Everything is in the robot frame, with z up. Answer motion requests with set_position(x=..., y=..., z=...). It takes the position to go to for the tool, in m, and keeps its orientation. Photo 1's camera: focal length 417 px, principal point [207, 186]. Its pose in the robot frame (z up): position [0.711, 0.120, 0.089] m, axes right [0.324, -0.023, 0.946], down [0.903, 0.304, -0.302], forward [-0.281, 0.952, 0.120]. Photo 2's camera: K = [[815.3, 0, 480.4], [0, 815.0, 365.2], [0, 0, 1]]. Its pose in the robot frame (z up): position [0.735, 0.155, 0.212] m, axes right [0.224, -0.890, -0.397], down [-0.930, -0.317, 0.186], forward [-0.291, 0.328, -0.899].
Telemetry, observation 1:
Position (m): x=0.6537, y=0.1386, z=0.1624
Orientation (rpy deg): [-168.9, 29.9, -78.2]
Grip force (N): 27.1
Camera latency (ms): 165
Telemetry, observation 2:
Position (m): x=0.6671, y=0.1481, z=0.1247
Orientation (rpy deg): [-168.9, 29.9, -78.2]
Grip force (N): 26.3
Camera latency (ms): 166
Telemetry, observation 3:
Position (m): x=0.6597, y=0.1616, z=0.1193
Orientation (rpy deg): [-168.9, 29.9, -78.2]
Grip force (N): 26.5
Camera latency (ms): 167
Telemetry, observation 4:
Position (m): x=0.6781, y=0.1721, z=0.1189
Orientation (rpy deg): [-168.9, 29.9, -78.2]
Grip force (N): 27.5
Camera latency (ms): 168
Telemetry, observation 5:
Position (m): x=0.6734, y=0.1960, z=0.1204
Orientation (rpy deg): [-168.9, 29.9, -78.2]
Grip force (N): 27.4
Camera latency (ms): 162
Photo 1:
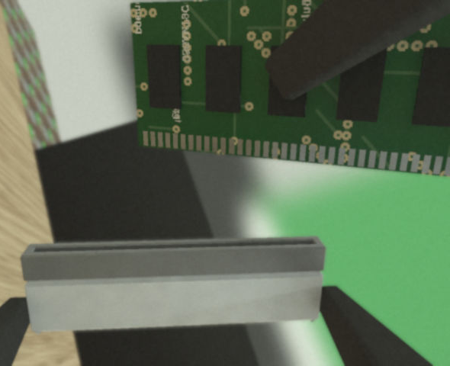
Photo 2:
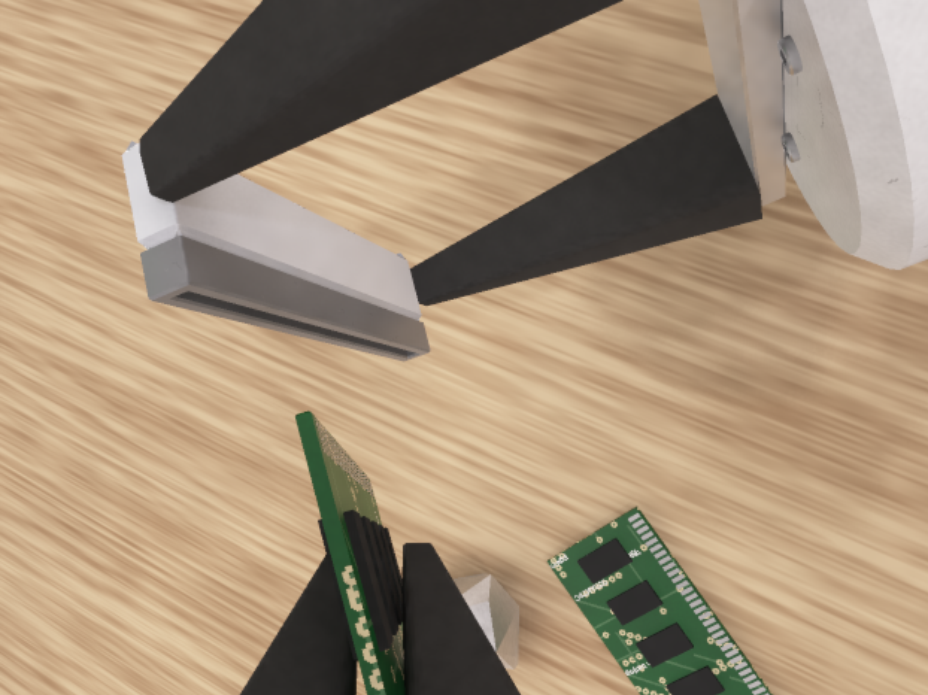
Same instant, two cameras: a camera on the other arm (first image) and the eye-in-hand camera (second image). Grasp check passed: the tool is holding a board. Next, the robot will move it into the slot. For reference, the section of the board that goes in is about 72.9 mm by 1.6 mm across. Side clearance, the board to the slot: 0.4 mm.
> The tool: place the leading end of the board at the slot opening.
set_position(x=0.6795, y=0.2201, z=0.0920)
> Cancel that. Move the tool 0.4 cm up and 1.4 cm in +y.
set_position(x=0.6734, y=0.2100, z=0.1244)
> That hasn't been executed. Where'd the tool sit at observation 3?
x=0.6597, y=0.1616, z=0.1193
